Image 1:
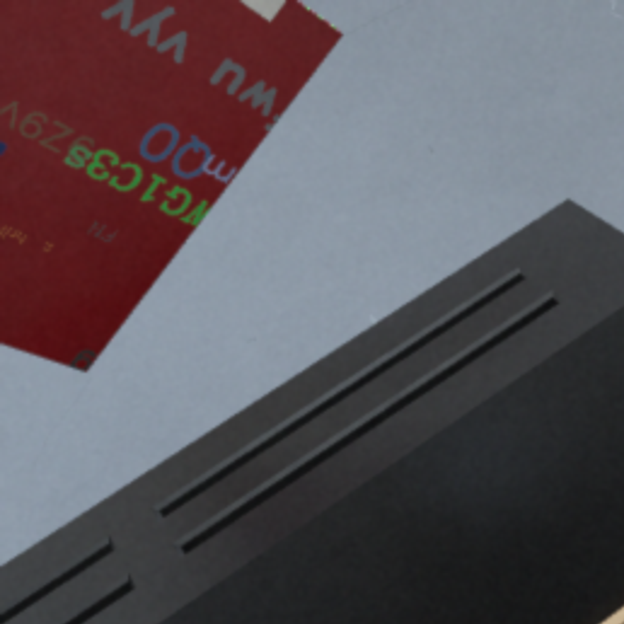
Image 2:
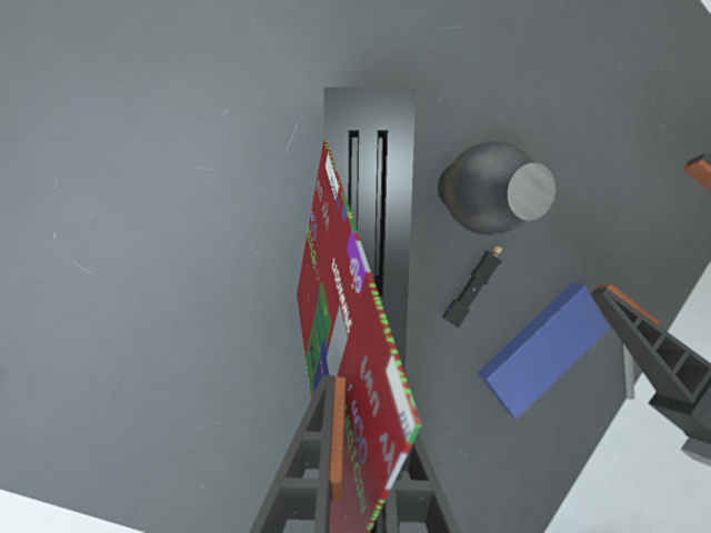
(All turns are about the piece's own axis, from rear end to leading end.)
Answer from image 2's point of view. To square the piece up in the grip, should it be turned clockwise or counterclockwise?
counterclockwise
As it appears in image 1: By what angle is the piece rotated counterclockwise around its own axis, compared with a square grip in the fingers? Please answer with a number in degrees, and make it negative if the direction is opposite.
-11.5
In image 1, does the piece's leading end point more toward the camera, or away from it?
away
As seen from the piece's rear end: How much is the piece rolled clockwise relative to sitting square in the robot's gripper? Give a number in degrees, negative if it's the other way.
11.5
